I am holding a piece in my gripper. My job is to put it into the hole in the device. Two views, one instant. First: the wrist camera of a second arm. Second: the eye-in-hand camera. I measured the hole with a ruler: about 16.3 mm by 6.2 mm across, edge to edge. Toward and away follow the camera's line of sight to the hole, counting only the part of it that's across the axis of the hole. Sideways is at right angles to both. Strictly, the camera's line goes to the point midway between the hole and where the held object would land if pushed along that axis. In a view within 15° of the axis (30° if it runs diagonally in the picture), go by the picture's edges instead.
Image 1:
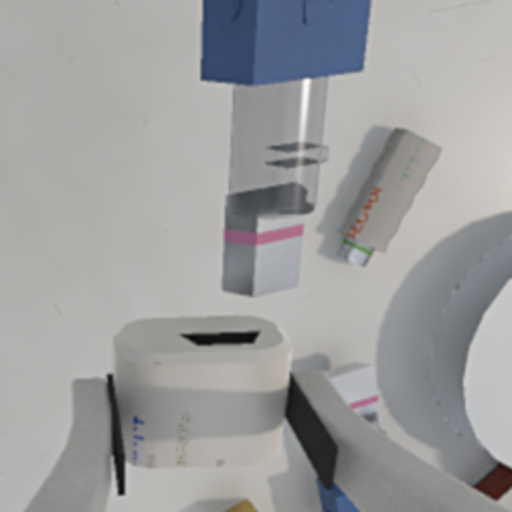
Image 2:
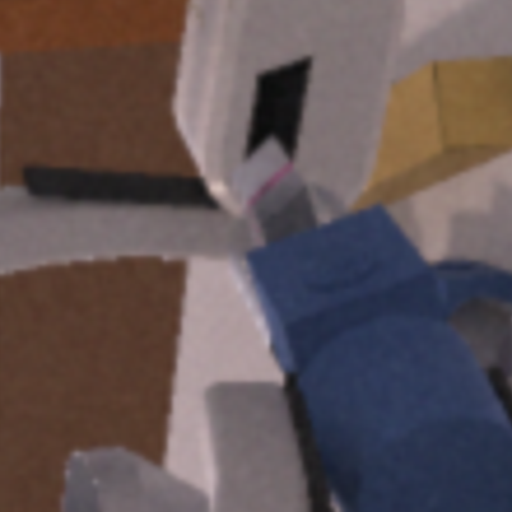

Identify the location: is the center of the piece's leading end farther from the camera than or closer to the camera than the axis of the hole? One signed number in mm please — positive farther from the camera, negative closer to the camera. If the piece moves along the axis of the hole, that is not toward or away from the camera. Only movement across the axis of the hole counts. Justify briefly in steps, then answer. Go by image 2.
Image 2: leading end at (266, 204), hole at (275, 120)
Image 1: leading end at (265, 288), hole at (222, 338)
Let g be the gap along the axis, d the offset away from image 2's camera, and s the offset to the right in image 2
s ≈ -5.9 mm
In image 2 it looks 7.4 mm out along the axis: 0.36 g + 0.93 d + 0.03 s = 7.4
In image 1 it looks 9.6 mm out along the axis: 0.92 g + 0.3 d + 0.25 s = 9.6
Solving: g = 10.7 mm, d = 4.0 mm
Final answer: 4.0
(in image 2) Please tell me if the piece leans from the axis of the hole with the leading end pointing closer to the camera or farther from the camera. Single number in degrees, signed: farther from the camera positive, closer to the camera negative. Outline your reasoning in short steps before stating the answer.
If it were straight, the piece would be seen about 23° from end-on
It's seen about 23° from end-on
Its tail end leans 23 - 23 = 0°
Final answer: 0
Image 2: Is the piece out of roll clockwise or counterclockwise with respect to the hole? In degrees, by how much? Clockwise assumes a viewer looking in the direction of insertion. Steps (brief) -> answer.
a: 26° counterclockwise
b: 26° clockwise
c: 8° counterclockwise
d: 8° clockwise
Across its leading end, its midline runs from (244, 213) to (289, 196)
Matched to the hole, that would run from (243, 203) to (289, 206)
So it's rolled about 26° counterclockwise
Final answer: a
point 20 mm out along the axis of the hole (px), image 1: (229, 236)
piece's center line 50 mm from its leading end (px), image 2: (378, 387)
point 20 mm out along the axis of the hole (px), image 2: (312, 176)
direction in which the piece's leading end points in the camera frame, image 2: [-0.09, -0.46, 0.88]
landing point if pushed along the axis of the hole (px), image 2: (249, 174)
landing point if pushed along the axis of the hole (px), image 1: (260, 341)
